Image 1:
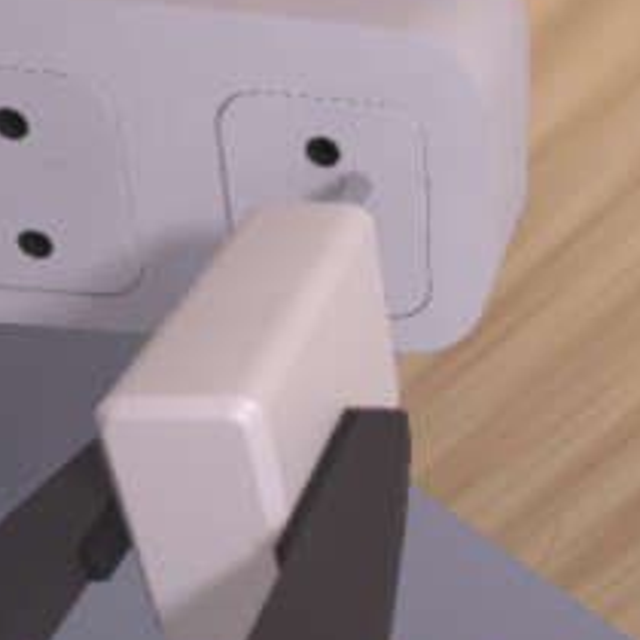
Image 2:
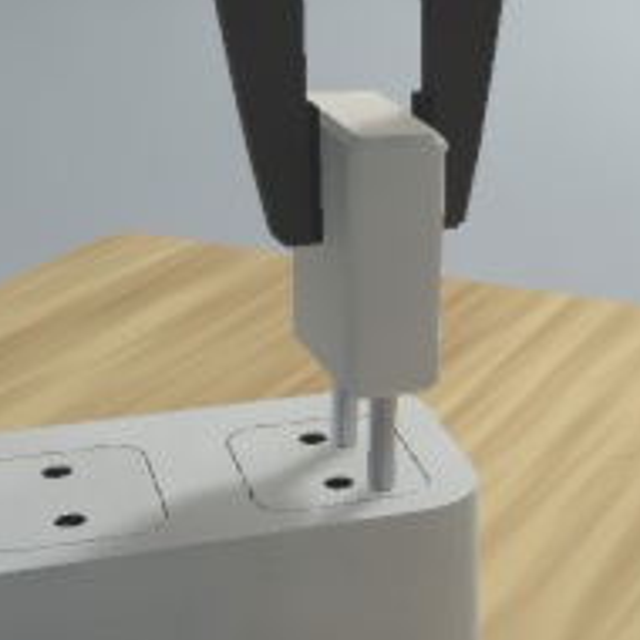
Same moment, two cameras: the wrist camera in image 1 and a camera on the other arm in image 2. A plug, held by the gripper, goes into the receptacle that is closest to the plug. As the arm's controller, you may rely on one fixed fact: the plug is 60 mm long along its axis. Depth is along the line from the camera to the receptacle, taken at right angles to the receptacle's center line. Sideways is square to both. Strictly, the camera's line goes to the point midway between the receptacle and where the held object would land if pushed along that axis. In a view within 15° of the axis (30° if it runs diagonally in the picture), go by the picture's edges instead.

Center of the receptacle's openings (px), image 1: [327, 211]
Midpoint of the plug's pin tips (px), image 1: [365, 242]
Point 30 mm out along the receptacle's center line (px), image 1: [243, 329]
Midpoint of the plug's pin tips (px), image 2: [362, 464]
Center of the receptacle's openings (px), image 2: [325, 460]
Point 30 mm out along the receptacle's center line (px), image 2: [319, 290]
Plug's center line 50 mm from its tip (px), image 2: [366, 172]
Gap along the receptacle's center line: 0.2 mm
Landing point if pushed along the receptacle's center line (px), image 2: [362, 466]
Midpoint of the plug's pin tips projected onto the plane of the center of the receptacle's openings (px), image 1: [365, 241]
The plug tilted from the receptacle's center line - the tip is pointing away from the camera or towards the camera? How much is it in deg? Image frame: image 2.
Towards, 1°
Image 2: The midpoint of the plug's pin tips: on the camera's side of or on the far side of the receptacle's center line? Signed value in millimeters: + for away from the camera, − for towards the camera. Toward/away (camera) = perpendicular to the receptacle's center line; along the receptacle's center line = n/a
-3.1
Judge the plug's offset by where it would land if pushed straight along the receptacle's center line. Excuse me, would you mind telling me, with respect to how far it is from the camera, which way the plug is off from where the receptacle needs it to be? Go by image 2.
Too near the camera
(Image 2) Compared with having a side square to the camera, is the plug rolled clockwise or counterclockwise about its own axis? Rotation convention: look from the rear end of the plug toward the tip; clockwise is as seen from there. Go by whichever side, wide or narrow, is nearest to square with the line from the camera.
Counterclockwise
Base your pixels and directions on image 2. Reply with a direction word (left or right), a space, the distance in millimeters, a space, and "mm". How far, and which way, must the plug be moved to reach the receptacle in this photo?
left 6.0 mm
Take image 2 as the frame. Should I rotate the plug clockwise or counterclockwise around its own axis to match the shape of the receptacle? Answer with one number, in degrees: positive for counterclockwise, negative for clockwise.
-5
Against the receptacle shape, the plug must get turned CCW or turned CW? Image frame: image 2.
CW
